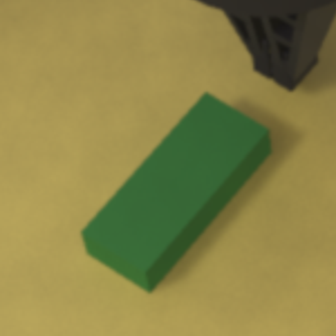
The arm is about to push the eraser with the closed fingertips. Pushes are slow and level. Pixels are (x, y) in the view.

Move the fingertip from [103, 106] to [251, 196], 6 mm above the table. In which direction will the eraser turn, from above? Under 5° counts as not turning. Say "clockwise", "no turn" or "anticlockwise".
clockwise

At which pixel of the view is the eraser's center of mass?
[178, 191]
